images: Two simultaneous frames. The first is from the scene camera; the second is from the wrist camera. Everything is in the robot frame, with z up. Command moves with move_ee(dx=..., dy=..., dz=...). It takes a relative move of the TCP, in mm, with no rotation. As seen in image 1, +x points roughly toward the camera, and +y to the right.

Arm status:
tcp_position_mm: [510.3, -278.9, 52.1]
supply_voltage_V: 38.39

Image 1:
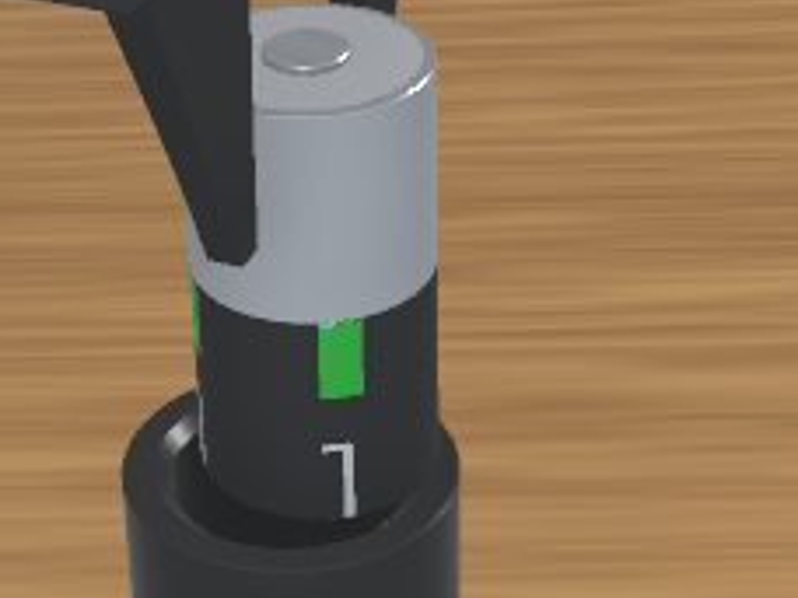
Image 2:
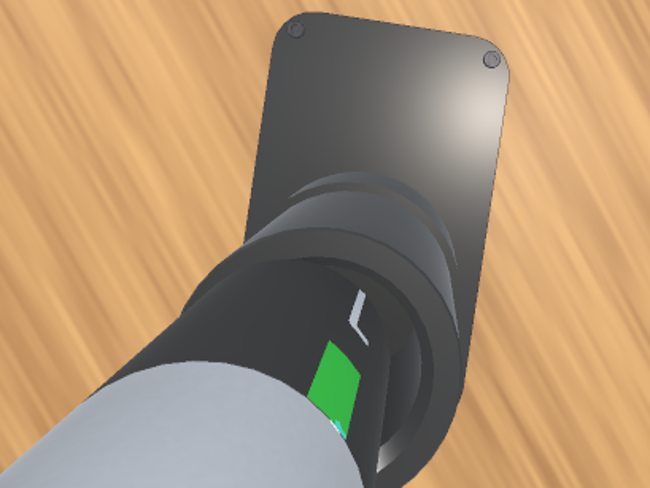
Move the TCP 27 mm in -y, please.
move_ee(dx=0.0, dy=-27.0, dz=0.0)
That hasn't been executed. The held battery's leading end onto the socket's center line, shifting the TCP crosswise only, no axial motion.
move_ee(dx=2.9, dy=-4.3, dz=0.0)
